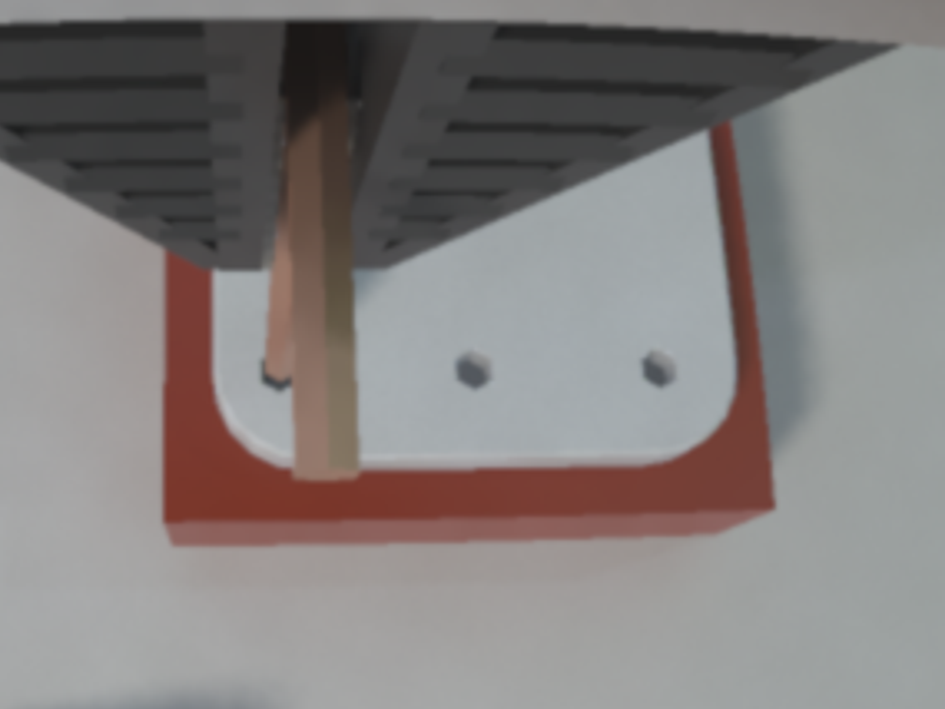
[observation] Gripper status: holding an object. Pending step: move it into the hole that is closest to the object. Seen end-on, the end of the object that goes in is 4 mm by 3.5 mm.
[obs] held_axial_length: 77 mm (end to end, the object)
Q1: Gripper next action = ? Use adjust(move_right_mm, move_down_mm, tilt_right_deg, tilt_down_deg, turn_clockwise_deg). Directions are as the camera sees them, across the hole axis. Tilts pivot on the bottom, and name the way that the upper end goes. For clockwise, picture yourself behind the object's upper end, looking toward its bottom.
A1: adjust(0.0, 0.0, 0, 0, 0)
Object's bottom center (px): (280, 364)
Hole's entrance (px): (279, 370)
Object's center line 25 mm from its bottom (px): (287, 297)
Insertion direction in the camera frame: [-0.02, 0.24, 0.97]
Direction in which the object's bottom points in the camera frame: [-0.02, 0.24, 0.97]
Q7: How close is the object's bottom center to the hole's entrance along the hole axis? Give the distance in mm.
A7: Hard to tell from nearly end-on: about 0 to 14 mm. A look from the side would help.
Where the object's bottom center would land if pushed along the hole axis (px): (279, 370)
